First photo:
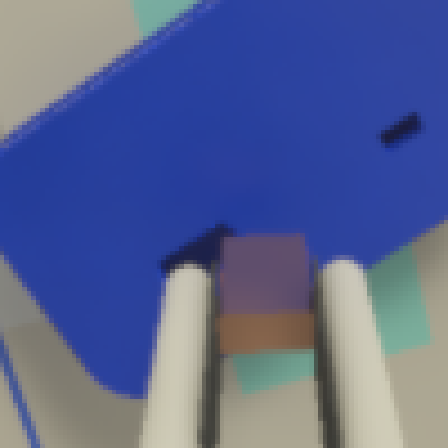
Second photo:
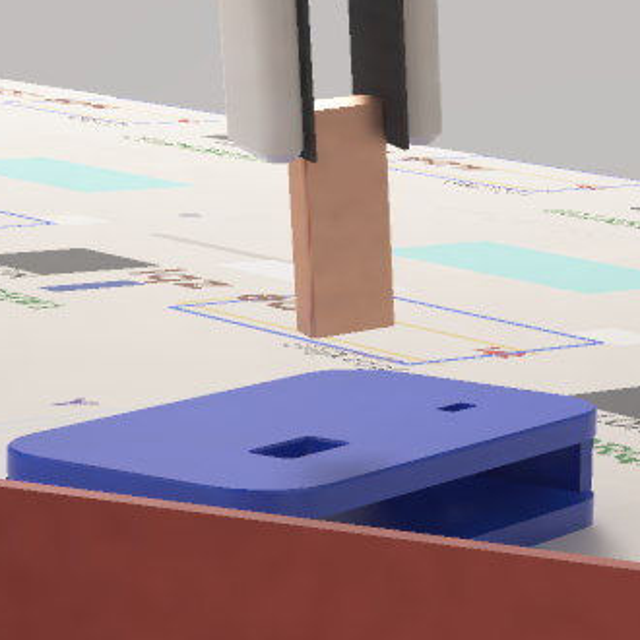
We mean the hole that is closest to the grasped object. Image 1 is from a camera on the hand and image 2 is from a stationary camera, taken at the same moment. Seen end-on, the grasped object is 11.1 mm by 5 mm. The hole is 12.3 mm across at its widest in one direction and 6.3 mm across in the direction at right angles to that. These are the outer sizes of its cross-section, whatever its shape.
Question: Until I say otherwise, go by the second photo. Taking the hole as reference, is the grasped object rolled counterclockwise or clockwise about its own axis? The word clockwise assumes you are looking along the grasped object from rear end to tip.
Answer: clockwise
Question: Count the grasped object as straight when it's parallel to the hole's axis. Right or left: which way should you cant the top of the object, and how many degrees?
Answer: Right, 3 degrees
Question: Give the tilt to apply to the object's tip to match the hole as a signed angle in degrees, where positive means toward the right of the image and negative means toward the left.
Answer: -3°
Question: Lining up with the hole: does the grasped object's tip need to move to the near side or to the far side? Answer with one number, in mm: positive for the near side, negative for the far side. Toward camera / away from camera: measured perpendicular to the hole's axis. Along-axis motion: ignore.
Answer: +7
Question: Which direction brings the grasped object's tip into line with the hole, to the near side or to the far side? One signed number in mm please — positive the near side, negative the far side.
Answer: +7
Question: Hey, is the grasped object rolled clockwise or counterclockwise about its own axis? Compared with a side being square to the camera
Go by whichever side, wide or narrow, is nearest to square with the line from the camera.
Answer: counterclockwise
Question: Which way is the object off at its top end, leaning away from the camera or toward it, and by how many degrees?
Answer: Toward the camera, 6°
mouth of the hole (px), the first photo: (201, 261)
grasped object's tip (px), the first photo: (263, 253)
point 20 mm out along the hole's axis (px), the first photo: (210, 302)
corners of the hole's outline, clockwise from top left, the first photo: (154, 266), (225, 220), (248, 255), (177, 300)
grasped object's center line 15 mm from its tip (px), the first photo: (264, 294)
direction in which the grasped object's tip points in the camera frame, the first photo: [0.08, -0.45, 0.89]
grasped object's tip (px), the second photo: (346, 327)
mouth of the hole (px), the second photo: (299, 447)
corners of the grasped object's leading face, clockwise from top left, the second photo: (295, 329), (378, 316), (396, 325), (312, 339)
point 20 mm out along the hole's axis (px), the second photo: (300, 279)
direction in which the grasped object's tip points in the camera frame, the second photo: [0.01, 0.93, 0.37]
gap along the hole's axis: 13 mm
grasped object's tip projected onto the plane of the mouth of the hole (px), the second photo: (345, 436)
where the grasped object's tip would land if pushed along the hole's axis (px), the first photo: (253, 229)
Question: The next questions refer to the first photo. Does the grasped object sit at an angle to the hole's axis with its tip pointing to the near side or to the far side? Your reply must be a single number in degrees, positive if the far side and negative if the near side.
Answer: -3
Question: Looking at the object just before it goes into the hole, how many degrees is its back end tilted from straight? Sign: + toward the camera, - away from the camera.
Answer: -3°
